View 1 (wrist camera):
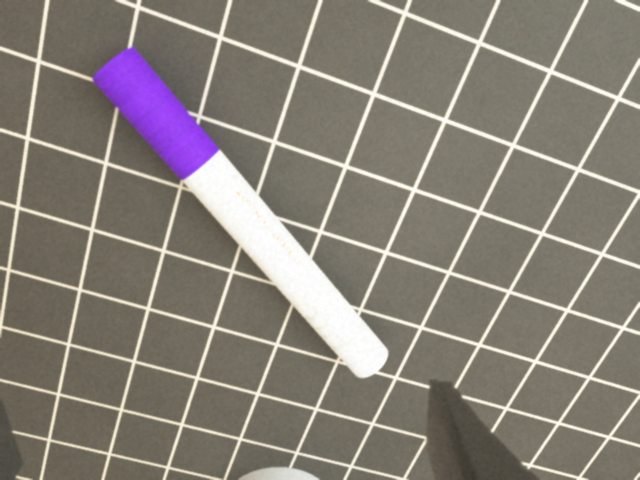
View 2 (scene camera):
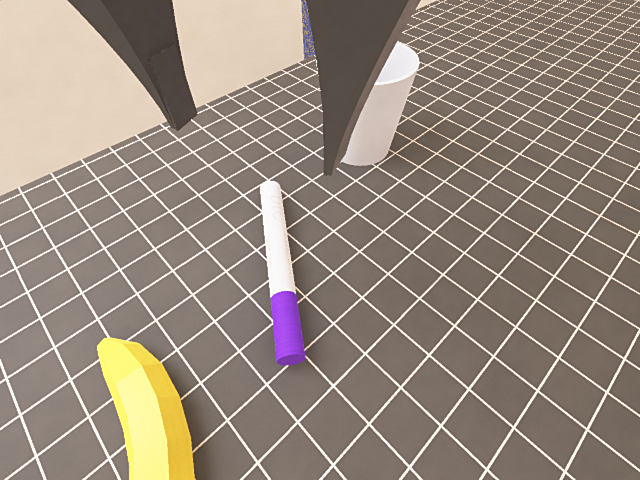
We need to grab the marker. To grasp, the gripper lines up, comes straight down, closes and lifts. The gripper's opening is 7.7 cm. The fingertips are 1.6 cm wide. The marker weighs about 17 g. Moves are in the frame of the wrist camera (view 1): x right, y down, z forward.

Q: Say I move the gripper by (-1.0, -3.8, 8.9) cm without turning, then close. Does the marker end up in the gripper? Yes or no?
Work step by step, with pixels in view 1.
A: Open fingertips: (130, 232) and (348, 223)
Their height above the table: 0.6 cm
Way in: clear.
The fingers overlap it by 1.0 cm from their tips.
Width at the pads: 2.7 cm
Once gripped, the pads press on it head-on.
Weight: about 17 g
Center of mass: (257, 230), 0.1 cm horizontally from the middle of where it's gripped
The pads can hold that.
Answer: Yes
